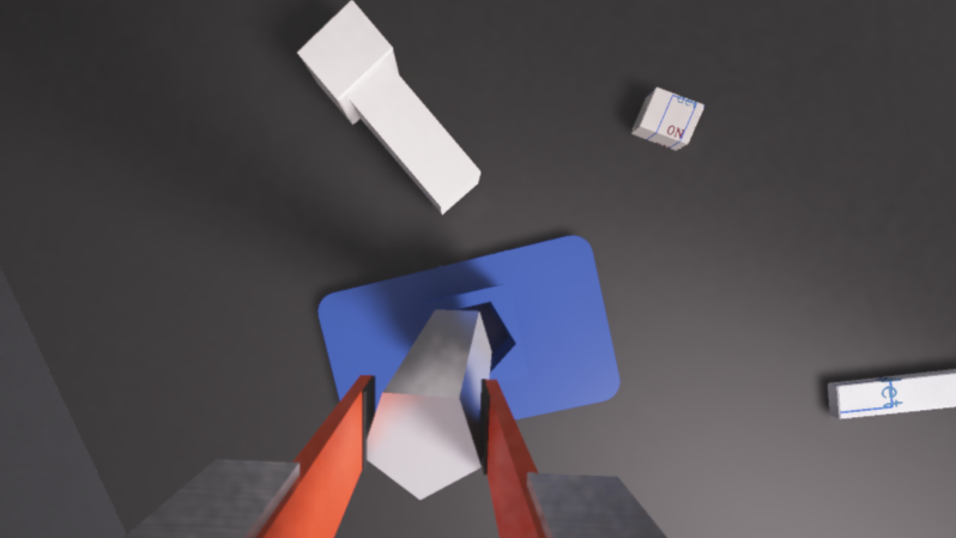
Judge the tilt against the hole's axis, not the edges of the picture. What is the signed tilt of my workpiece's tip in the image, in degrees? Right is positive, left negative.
6°

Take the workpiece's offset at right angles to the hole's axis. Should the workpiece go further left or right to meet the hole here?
right

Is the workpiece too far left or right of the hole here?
left

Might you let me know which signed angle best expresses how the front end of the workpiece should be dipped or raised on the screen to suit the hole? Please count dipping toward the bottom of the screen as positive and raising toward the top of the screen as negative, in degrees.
+10°

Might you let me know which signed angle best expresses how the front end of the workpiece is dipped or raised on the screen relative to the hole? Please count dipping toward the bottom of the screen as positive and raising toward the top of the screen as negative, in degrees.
-10°

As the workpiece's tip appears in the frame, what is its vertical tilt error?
Tip tilted up

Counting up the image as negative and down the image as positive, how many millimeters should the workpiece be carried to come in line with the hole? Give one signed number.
+1 mm

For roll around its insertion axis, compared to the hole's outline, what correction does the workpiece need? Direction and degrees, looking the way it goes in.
Counterclockwise 15°

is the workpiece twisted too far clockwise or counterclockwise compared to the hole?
clockwise

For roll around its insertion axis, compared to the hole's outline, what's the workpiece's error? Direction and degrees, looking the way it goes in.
Clockwise 15°
